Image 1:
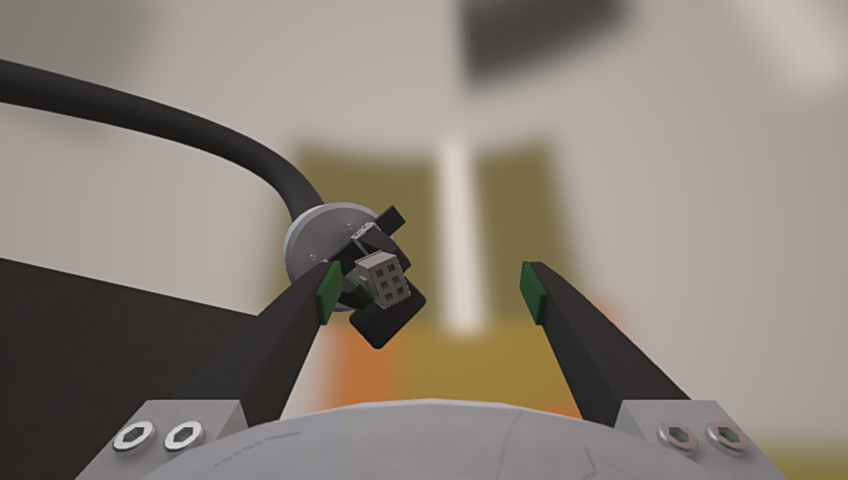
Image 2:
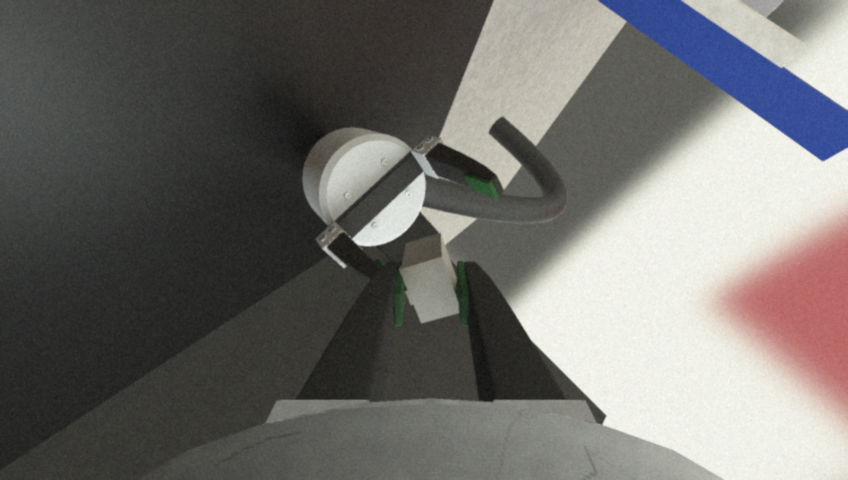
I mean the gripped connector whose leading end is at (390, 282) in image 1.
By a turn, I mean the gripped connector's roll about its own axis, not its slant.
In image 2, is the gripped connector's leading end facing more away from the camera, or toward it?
Away

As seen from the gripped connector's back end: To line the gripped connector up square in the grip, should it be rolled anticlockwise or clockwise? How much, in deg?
Clockwise, 18.5°

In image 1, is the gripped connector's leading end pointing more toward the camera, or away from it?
Toward

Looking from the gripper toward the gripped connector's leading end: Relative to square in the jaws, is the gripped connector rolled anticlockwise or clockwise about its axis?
Anticlockwise

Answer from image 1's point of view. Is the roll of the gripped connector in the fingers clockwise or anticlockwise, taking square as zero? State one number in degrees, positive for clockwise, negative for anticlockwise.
18.5
